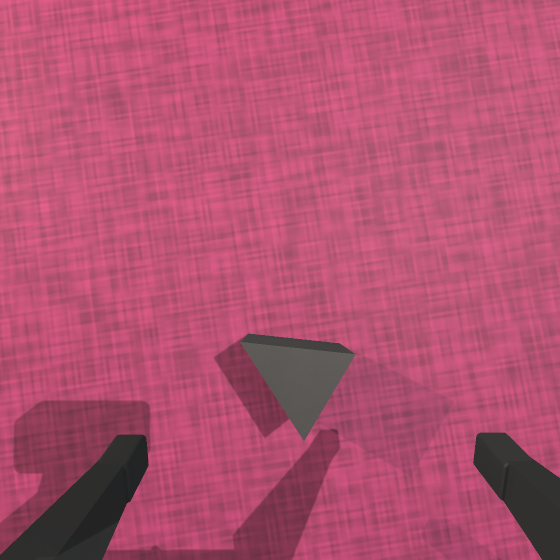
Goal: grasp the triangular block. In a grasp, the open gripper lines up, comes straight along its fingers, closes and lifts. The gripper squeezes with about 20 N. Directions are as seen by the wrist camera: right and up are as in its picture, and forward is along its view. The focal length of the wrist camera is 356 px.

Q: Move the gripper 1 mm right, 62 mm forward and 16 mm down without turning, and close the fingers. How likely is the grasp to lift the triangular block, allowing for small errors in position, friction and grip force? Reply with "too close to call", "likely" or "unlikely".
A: too close to call

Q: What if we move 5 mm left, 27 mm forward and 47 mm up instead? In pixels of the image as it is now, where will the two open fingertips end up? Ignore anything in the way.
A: [161, 296] and [423, 295]
